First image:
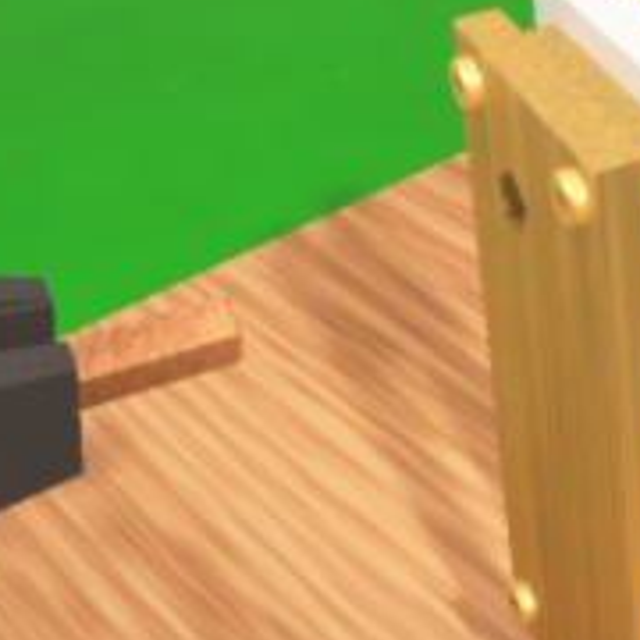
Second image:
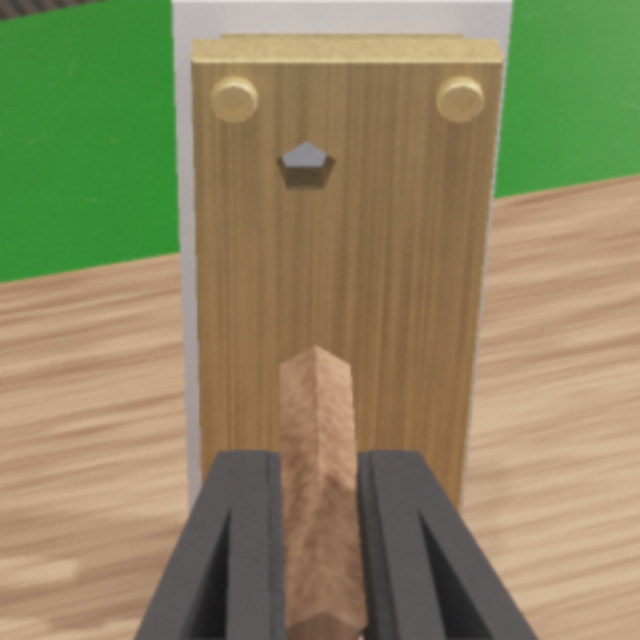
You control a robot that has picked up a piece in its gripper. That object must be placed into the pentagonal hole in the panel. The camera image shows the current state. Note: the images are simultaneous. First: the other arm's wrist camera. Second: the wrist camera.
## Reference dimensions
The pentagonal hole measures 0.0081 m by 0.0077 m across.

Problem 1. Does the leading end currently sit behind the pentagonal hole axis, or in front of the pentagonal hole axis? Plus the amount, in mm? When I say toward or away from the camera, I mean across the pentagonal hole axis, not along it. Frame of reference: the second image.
5.0 mm behind

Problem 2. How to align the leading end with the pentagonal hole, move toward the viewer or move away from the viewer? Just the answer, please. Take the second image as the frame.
toward

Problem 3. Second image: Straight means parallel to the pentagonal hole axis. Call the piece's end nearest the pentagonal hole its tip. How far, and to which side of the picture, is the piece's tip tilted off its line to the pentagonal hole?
1.5° to the right

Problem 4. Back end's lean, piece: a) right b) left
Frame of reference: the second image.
b
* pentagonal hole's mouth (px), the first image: [513, 202]
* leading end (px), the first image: [234, 324]
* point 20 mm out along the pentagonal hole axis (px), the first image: [343, 252]
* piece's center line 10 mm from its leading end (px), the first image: [143, 351]
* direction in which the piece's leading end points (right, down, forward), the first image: [0.92, -0.23, 0.32]
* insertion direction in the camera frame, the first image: [0.91, -0.22, 0.35]
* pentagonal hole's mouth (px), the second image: [305, 168]
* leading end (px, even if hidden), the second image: [315, 370]
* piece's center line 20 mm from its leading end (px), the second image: [319, 518]
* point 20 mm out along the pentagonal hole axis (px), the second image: [312, 261]
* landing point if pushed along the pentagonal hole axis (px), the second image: [303, 200]
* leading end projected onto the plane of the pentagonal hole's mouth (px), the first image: [516, 240]
